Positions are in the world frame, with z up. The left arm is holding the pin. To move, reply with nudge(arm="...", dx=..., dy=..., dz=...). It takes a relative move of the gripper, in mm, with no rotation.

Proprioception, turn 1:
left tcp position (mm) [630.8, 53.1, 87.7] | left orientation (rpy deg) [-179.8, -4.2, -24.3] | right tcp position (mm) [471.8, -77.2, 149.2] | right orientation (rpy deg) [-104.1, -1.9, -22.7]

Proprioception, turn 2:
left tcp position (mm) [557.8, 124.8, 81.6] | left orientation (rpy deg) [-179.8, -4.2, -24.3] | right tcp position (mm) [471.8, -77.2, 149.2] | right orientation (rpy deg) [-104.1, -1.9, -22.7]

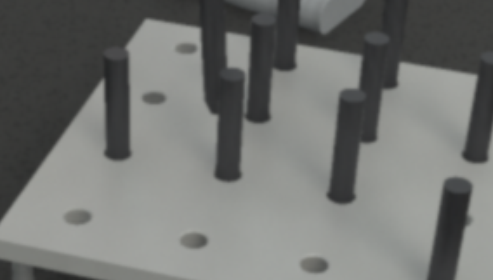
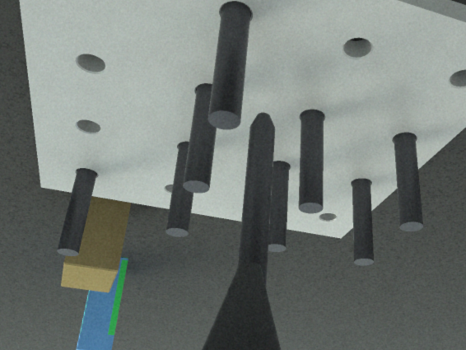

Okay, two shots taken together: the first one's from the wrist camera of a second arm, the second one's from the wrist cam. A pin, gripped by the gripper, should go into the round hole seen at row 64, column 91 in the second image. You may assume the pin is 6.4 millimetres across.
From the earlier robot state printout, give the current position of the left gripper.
[557.8, 124.8, 81.6]

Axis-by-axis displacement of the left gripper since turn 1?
[-73.0, 71.7, -6.1]

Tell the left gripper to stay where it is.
nudge(arm="left", dx=0.0, dy=0.0, dz=0.0)

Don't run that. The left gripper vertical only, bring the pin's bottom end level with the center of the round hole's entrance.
nudge(arm="left", dx=0.0, dy=0.0, dz=-9.2)
